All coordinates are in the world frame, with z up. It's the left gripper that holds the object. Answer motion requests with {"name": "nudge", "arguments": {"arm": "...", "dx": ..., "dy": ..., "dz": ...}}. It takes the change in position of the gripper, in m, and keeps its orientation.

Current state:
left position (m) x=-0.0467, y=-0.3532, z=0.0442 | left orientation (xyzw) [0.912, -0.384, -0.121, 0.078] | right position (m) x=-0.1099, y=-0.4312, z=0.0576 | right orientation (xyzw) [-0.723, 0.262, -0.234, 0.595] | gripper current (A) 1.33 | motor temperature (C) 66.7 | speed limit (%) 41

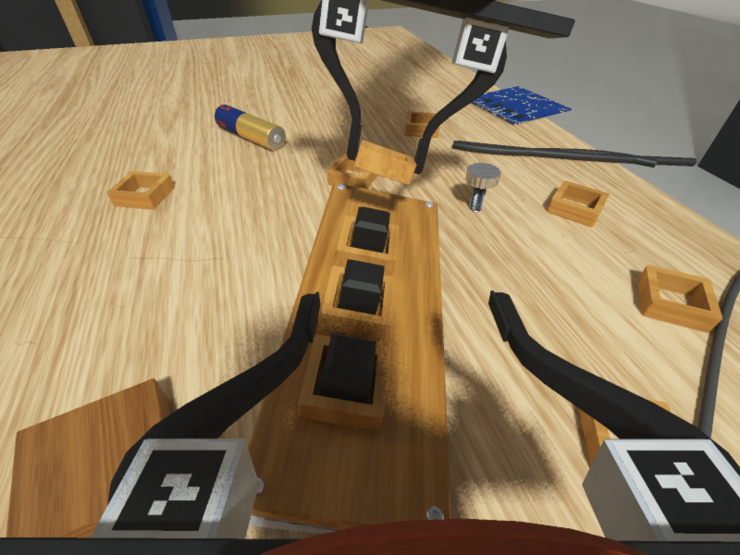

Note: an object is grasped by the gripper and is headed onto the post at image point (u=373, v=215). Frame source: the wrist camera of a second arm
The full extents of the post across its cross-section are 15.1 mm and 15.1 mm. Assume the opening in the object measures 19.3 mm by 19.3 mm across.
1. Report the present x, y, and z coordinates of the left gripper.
x=-0.0467, y=-0.3532, z=0.0442
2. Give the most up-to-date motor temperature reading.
66.7 C
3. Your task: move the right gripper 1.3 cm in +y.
{"name": "nudge", "arguments": {"arm": "right", "dx": 0.0000, "dy": 0.0130, "dz": 0.0000}}
